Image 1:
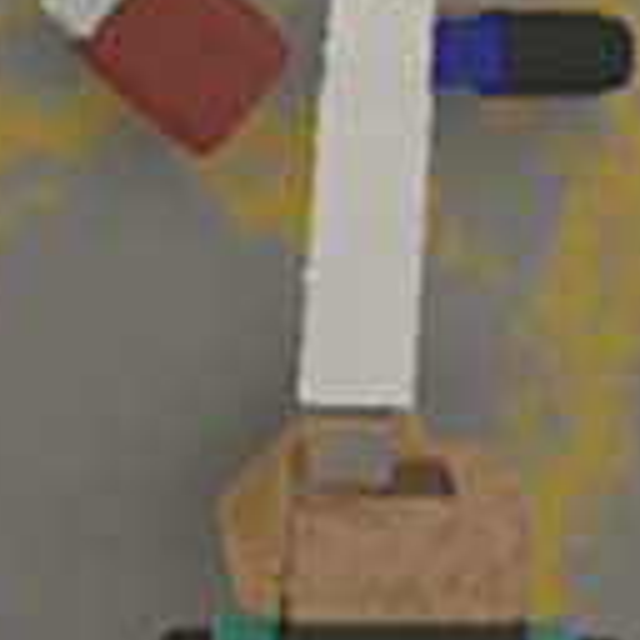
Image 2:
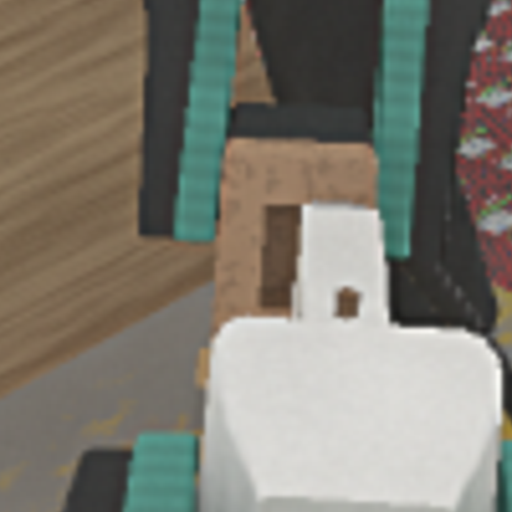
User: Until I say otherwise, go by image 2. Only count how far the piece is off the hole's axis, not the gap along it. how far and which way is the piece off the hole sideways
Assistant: 4.6 mm right
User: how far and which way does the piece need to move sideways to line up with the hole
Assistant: 4.6 mm left
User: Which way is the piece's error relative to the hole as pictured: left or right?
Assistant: Right
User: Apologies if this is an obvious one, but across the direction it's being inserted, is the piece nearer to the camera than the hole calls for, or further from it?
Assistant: nearer
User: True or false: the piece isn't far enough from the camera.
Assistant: True
